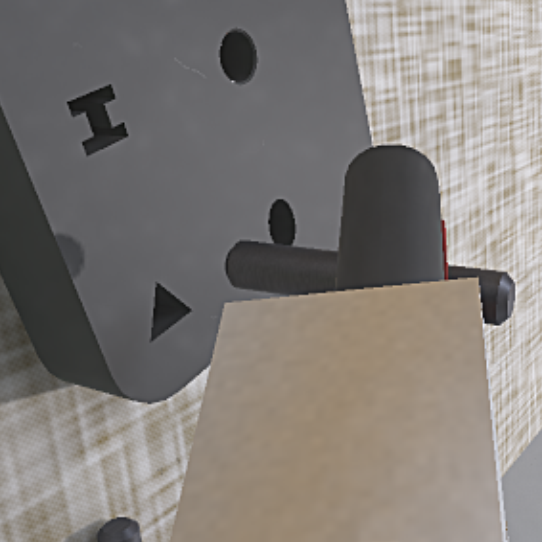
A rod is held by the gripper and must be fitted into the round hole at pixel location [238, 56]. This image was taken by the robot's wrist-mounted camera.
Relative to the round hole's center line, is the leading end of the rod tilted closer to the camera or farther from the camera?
Closer
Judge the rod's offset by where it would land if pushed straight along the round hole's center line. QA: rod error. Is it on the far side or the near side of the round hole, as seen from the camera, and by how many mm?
Near side, 14.5 mm
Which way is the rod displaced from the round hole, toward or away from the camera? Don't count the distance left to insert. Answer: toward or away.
toward
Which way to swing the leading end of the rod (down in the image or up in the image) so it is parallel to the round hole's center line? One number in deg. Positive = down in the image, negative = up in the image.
1
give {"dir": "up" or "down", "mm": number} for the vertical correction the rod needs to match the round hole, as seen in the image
{"dir": "up", "mm": 29.2}
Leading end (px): [233, 263]
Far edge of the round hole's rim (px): [255, 60]
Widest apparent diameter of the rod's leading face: 32 px
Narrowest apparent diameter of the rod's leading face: 17 px
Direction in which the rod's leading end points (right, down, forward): [-0.94, -0.11, 0.32]
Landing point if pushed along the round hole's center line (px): [163, 253]
